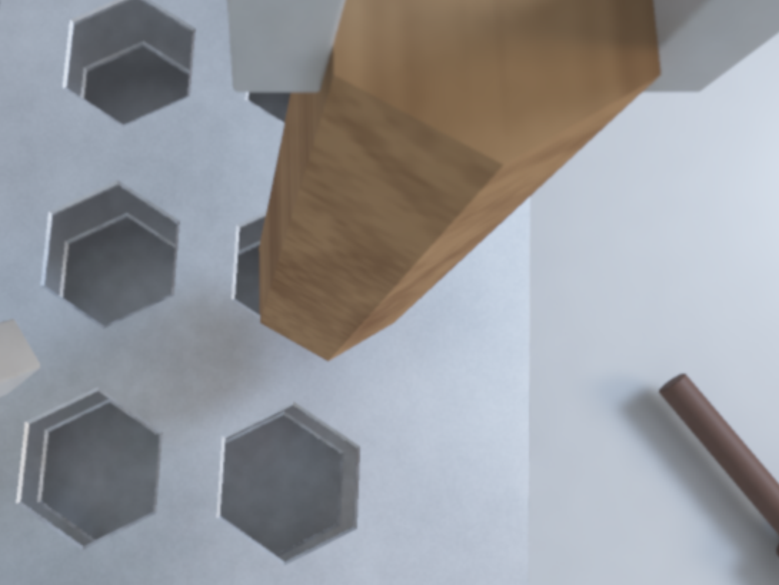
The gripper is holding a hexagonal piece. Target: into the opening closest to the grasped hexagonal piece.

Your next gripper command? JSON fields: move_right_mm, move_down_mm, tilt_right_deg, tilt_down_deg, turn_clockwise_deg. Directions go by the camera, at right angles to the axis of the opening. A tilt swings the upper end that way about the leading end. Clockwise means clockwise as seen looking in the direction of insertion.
{"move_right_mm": -3.1, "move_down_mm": -10.4, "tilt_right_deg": 0, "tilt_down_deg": 0, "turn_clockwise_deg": 4}

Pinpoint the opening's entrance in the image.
(300, 266)

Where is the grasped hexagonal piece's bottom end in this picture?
(326, 285)

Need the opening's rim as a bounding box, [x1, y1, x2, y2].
[235, 199, 365, 335]

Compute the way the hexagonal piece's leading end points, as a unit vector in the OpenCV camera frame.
[0.00, 0.22, 0.98]

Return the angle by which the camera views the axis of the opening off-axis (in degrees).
14 degrees

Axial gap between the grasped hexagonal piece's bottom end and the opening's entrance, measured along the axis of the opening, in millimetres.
Can't tell exactly from nearly end-on: probably 16 to 42 mm. A look from the side would help.

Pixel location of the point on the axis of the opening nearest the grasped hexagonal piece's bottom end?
(311, 239)

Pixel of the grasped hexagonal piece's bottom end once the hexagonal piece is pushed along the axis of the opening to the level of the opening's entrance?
(313, 307)
